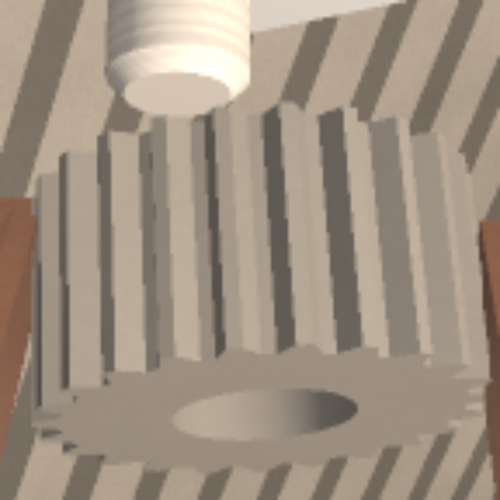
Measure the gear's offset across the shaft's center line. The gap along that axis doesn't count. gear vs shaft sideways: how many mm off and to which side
6 mm, right

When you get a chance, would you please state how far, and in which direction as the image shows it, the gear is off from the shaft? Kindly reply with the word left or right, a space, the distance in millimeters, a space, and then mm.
right 6 mm

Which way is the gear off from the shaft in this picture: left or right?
right

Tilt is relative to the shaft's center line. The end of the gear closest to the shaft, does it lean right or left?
It leans left.

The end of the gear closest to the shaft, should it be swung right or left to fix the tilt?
It should be swung right.

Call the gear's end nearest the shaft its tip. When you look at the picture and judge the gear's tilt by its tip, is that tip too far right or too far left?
The tip is too far left.
